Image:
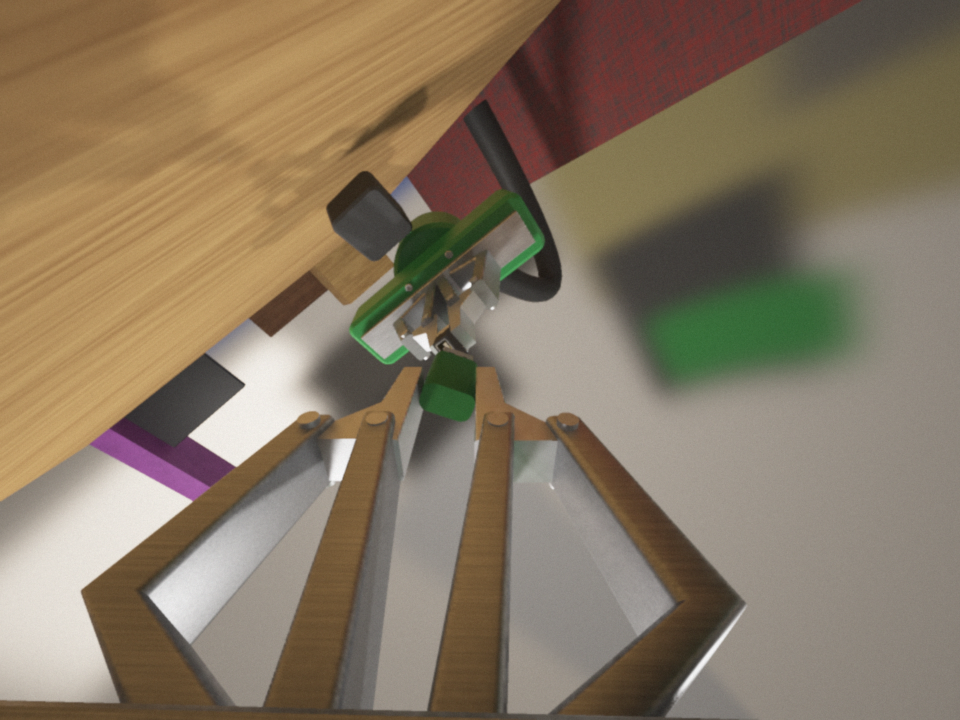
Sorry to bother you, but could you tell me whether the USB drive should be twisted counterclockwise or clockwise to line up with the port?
Clockwise
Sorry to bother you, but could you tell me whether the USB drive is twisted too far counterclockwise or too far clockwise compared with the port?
Counterclockwise
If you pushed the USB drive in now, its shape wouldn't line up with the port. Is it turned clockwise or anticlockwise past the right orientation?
It's turned anticlockwise past it.
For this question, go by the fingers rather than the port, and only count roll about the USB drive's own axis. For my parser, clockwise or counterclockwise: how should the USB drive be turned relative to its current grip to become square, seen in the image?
counterclockwise
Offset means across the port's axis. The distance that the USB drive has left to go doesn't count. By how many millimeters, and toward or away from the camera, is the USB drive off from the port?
3.3 mm toward the camera.
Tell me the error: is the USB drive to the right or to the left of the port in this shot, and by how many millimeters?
To the right, 3.3 millimeters
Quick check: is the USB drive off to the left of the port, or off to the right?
It's off to the right.
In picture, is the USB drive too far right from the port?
Yes
